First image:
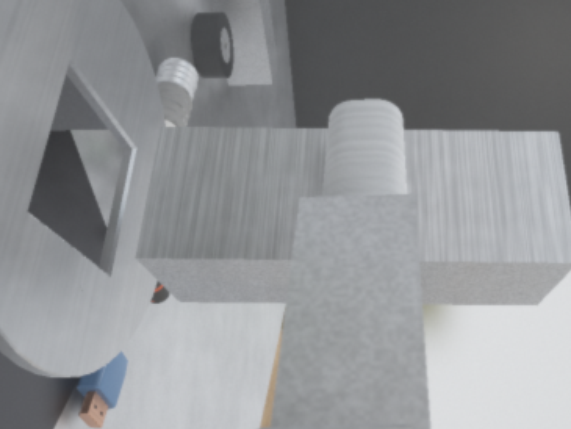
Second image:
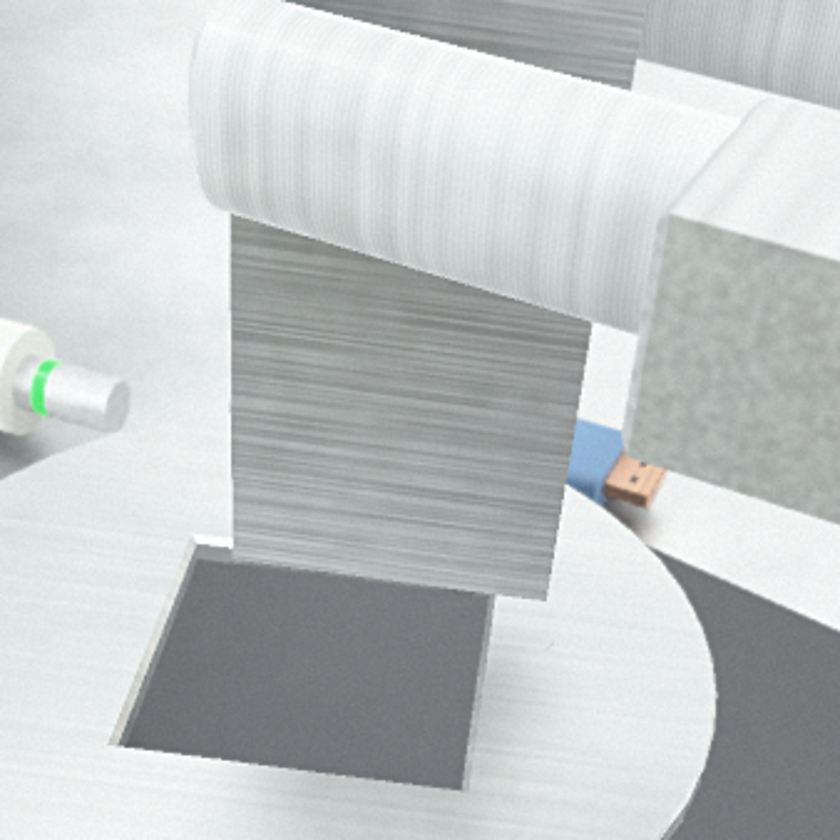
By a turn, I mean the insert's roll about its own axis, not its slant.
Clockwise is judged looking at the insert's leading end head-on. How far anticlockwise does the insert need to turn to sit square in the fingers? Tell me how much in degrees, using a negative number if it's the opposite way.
19

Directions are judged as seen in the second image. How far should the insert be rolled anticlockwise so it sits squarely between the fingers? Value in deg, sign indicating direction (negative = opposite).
-19

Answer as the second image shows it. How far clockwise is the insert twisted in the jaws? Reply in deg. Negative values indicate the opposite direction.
-19
